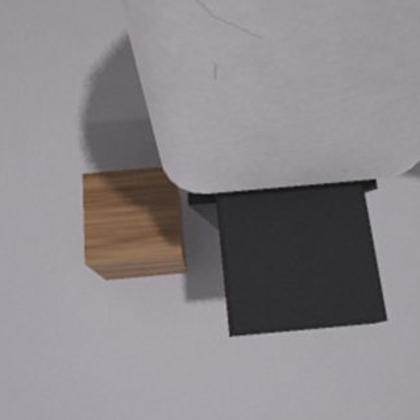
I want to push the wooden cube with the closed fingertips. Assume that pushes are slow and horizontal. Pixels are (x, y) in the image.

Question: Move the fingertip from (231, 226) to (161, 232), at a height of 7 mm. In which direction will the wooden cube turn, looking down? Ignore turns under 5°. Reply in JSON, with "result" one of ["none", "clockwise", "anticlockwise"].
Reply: {"result": "none"}
